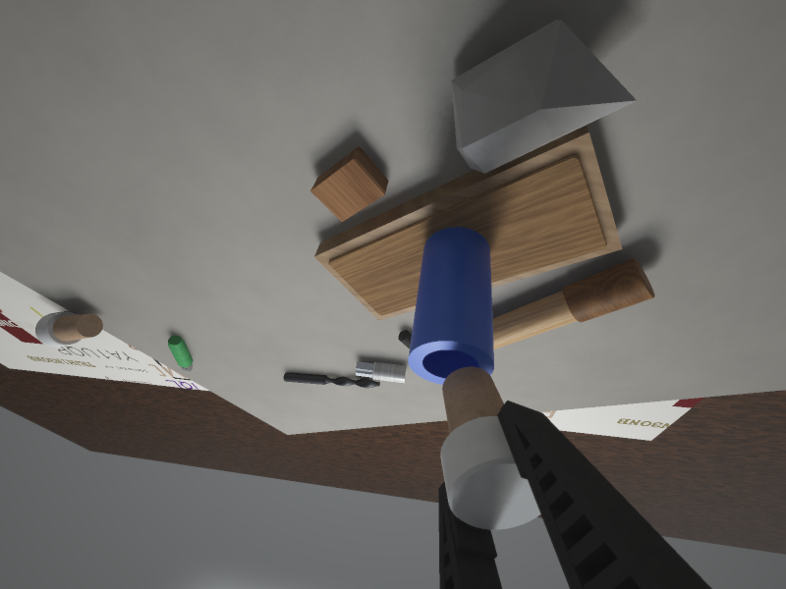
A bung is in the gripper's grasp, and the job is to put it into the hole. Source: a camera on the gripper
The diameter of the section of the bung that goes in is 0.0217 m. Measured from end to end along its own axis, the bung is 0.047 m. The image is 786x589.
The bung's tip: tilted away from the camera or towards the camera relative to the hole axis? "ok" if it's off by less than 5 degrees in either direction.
Away
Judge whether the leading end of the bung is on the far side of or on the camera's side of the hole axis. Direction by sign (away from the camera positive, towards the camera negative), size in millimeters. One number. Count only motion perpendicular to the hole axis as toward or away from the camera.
4.1
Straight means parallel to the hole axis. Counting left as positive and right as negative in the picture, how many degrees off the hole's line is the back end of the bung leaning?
-12°
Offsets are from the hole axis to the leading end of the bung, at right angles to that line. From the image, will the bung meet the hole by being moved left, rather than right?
Yes
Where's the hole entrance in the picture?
(450,365)
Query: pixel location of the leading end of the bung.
(467,387)
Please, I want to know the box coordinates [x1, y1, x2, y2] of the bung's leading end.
[442, 366, 493, 406]
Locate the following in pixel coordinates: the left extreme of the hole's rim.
(422,363)
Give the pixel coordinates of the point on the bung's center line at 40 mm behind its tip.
(496,477)
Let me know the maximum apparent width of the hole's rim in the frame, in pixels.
57 px
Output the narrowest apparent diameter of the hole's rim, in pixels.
29 px
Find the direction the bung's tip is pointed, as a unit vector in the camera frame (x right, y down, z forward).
[-0.03, -0.44, 0.90]
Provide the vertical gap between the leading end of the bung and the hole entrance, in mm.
6.9 mm
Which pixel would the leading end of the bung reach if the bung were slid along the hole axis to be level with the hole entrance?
(468,371)
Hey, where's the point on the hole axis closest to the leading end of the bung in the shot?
(449,380)
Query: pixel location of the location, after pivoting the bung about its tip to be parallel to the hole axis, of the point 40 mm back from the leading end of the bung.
(465,500)
